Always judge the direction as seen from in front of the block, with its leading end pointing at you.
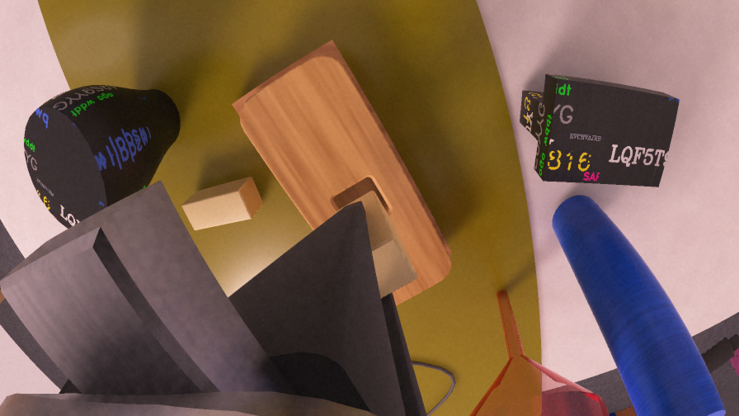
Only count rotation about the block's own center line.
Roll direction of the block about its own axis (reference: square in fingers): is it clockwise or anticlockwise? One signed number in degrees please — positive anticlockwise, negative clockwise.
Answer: -11
